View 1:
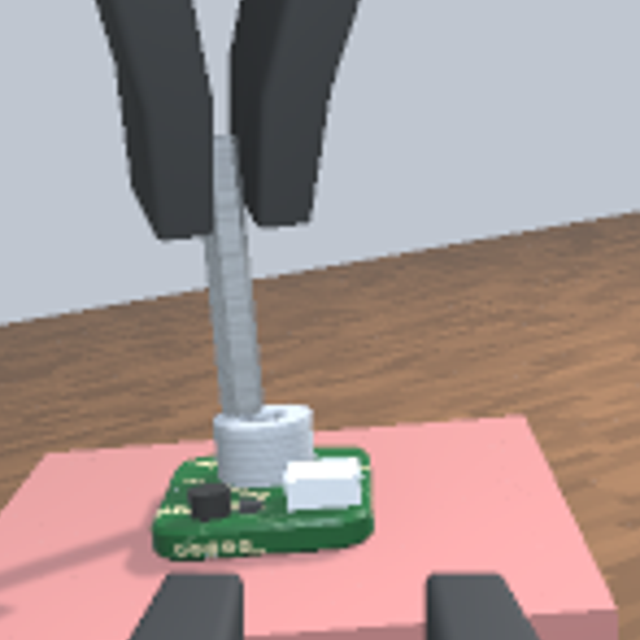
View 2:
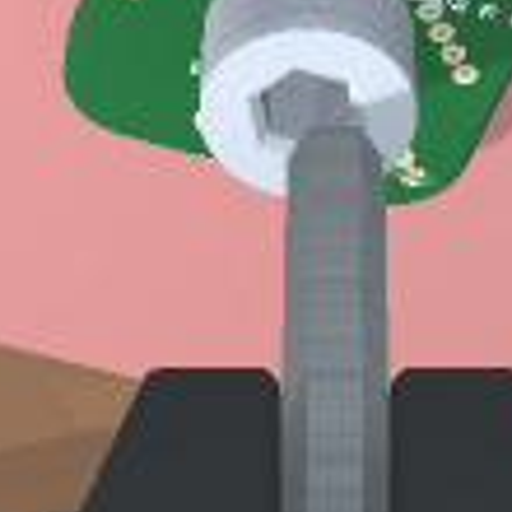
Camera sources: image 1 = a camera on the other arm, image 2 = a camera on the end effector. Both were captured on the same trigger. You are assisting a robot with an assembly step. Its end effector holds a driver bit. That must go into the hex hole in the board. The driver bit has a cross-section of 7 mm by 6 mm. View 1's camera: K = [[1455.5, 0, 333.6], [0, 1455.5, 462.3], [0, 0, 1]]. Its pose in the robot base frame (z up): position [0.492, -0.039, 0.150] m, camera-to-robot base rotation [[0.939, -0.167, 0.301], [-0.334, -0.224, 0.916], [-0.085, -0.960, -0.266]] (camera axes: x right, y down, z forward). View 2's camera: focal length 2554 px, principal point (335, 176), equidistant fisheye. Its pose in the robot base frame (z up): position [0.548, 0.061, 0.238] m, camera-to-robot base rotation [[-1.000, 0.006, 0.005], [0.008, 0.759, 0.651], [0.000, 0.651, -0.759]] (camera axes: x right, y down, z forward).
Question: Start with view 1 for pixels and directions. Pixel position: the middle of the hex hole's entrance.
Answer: (261, 415)
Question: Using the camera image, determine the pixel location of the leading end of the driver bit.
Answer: (243, 412)
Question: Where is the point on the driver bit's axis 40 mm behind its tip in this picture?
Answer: (216, 155)
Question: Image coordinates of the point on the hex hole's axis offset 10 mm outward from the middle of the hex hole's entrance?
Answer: (255, 353)
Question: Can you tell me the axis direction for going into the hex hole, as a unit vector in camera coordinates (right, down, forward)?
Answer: [0.09, 0.96, 0.27]
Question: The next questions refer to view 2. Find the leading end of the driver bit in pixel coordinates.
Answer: (335, 155)
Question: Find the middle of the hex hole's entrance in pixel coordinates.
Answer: (307, 116)
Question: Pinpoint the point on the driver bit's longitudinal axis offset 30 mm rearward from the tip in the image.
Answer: (335, 462)
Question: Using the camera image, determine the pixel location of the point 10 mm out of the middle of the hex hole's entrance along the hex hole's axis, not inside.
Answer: (306, 209)
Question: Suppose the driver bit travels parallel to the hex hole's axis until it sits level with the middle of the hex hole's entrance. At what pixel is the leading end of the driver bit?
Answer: (335, 153)
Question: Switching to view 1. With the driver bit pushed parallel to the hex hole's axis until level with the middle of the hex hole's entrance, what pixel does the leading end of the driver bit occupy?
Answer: (243, 413)
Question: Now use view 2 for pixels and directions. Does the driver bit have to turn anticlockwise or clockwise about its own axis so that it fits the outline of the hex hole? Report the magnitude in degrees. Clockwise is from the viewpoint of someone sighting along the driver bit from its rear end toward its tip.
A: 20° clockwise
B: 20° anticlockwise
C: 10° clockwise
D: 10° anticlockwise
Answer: A
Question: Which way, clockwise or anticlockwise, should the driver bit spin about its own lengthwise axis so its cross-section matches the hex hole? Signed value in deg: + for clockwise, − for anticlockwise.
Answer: 20
